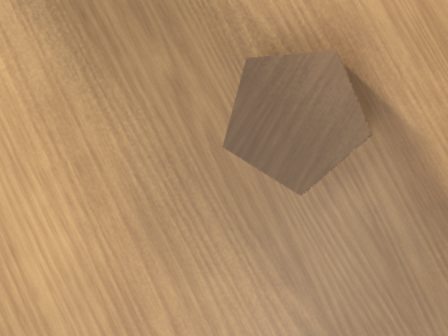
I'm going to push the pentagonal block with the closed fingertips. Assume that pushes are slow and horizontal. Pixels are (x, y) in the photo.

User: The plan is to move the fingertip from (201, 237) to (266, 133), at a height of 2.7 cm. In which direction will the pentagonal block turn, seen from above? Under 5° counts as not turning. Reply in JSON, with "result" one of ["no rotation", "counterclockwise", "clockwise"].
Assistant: {"result": "clockwise"}
